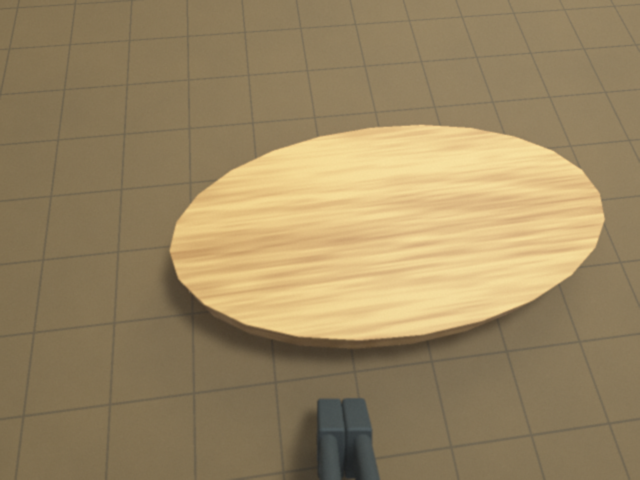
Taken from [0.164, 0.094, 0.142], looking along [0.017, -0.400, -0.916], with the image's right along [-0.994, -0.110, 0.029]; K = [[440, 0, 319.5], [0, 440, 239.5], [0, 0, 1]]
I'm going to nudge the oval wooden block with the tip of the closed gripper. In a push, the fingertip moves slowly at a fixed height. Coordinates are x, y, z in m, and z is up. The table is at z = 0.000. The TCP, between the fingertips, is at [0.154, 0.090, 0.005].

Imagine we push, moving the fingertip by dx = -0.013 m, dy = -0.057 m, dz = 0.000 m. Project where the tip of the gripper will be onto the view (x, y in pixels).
[394, 246]

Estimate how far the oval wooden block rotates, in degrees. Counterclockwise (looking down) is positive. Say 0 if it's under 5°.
0
